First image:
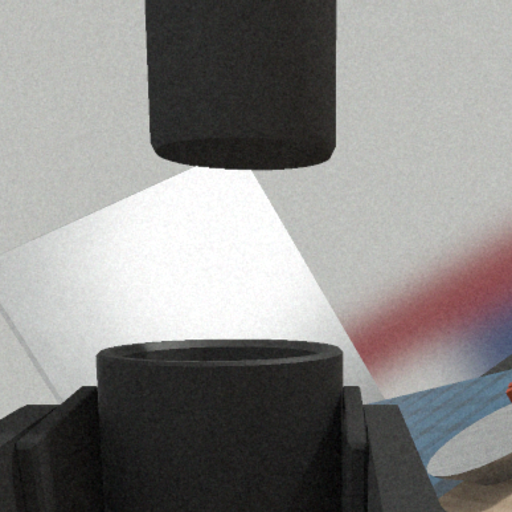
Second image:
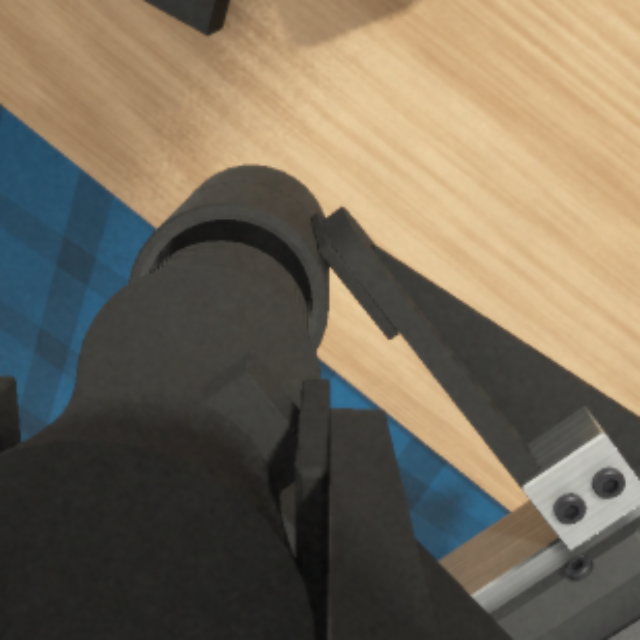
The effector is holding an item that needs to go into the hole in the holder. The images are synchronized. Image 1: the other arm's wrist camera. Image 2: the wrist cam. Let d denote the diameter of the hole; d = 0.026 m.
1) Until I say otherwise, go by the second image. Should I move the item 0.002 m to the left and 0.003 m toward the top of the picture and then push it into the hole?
No. That move goes the wrong way. Move the item 0.002 m to the left and 0.003 m toward the bottom of the picture. Then push it straight in.
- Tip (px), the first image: (244, 156)
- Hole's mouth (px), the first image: (222, 348)
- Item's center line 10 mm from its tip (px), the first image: (243, 70)
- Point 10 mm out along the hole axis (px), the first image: (220, 269)
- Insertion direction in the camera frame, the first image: [0.00, 0.99, 0.17]
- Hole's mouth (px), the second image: (228, 304)
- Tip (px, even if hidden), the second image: (223, 325)
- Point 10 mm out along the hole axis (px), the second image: (221, 320)
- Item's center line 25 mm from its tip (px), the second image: (200, 383)
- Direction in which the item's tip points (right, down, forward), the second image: [-0.01, -0.31, 0.95]
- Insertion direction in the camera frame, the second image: [-0.01, -0.31, 0.95]
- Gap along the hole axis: 0.024 m
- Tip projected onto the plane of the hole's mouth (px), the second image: (238, 286)
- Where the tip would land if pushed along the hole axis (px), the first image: (248, 347)

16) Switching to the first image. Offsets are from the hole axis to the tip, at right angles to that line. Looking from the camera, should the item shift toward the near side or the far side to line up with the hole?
Near side

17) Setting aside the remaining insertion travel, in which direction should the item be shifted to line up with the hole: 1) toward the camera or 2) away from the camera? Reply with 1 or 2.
1
